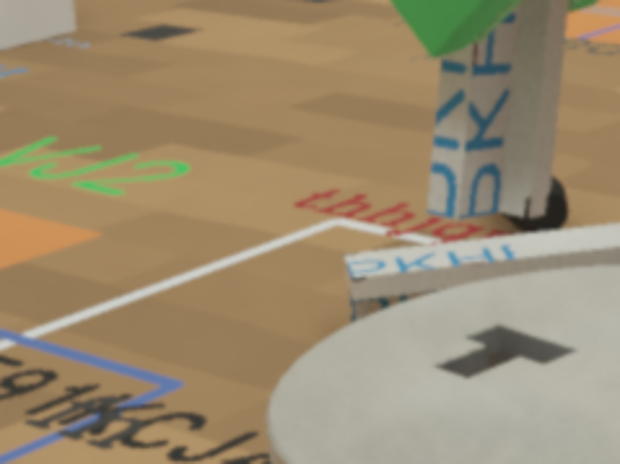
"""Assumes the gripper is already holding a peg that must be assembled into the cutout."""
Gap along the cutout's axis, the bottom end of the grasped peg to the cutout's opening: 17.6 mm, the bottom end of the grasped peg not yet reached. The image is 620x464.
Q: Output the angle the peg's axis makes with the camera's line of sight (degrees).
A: 79.3°

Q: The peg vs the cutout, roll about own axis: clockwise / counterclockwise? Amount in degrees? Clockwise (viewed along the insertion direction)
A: Counterclockwise, 12.3°

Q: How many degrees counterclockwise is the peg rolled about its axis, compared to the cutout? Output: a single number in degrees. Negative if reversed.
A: +12.3

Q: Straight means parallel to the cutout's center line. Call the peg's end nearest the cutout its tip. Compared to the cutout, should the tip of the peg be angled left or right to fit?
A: Right.

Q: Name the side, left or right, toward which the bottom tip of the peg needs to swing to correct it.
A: right

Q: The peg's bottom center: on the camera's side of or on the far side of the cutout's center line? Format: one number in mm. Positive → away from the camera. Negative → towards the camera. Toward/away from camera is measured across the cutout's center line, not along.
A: -1

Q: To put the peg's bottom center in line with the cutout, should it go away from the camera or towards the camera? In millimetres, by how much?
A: Away, 1 mm

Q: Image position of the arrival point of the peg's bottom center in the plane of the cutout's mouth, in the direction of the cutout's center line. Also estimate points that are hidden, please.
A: [482, 357]

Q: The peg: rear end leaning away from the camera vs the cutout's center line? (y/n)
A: Yes

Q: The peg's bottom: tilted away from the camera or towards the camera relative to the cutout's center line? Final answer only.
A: Towards

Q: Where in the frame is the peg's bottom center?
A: [474, 210]

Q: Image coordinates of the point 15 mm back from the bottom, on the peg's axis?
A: [487, 77]

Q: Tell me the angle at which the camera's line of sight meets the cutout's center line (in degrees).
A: 68.1°

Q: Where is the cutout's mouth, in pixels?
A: [495, 353]
